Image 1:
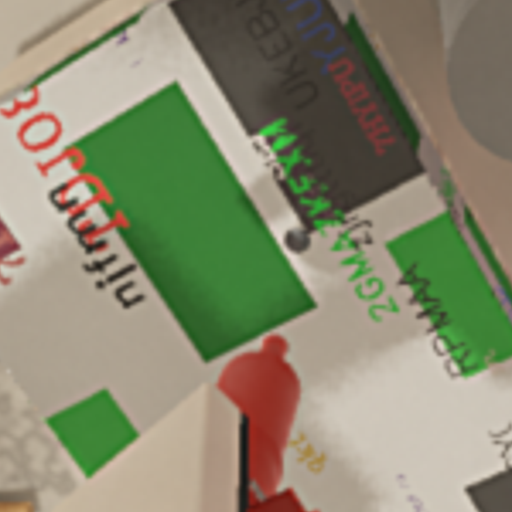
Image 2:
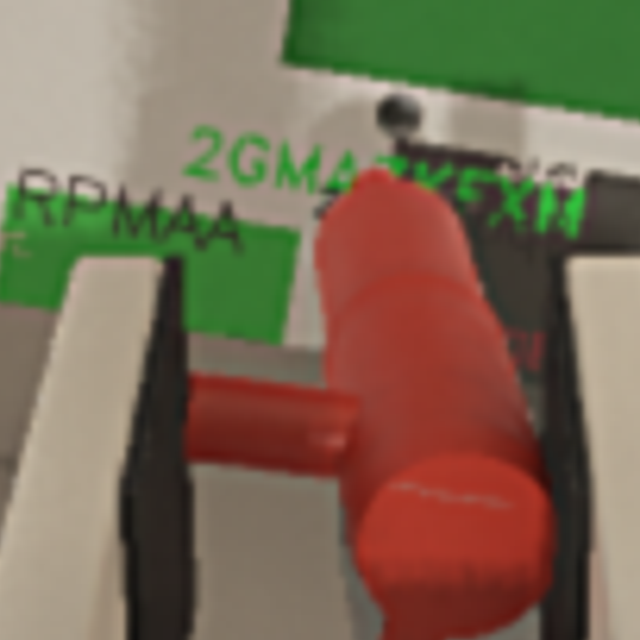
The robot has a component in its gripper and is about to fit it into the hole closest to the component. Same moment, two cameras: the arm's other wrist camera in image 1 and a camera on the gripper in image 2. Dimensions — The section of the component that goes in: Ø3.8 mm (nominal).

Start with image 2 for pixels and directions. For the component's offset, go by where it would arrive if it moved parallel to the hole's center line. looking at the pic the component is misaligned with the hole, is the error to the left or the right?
to the left
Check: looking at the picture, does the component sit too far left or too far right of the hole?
Too far left
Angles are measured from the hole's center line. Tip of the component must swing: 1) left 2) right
2
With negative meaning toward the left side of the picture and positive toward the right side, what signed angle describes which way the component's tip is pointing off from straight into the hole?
-2.4°
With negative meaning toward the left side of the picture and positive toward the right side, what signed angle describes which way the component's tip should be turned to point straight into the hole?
+2.4°
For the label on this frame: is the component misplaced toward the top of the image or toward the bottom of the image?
Top
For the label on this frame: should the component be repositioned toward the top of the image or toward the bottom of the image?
Bottom
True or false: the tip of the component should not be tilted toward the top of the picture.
True
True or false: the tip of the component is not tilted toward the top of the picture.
False
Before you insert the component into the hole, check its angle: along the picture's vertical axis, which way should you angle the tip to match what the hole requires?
Down
